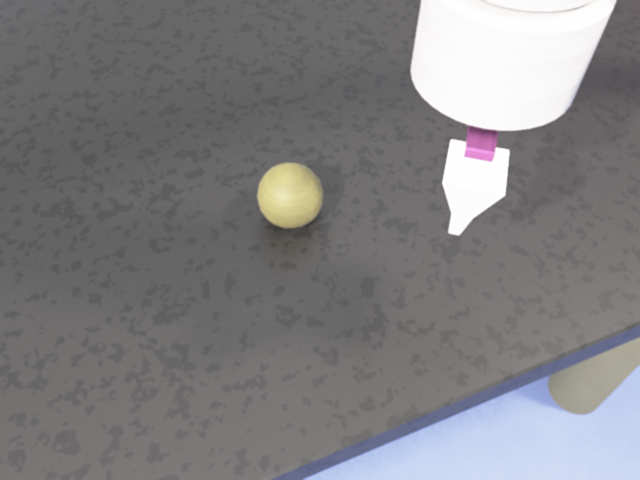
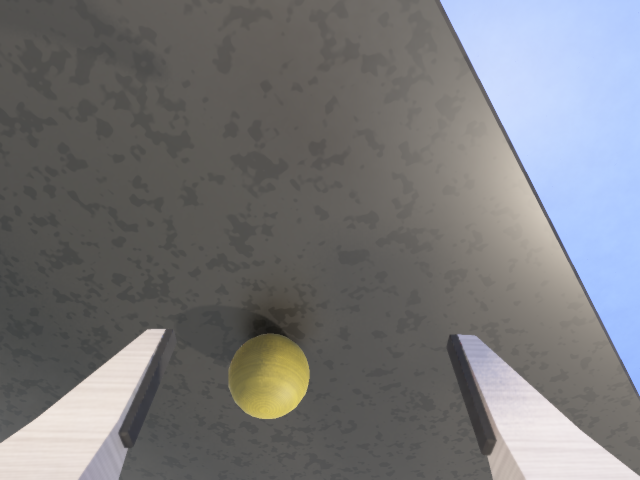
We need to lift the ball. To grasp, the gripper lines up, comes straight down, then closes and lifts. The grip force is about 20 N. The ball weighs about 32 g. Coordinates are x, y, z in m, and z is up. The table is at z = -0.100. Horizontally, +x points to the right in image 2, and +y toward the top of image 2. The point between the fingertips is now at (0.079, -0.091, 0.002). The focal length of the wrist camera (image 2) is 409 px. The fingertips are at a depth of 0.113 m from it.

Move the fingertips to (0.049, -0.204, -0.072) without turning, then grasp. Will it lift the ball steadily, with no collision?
Yes.

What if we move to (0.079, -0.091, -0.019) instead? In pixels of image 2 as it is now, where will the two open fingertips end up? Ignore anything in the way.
(196, 286) and (430, 290)

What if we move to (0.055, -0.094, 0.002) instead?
(95, 341) and (362, 346)

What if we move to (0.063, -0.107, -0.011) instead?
(149, 340) and (379, 344)

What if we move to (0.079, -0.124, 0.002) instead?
(195, 409) and (430, 414)

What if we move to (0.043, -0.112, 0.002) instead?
(70, 382) and (316, 387)
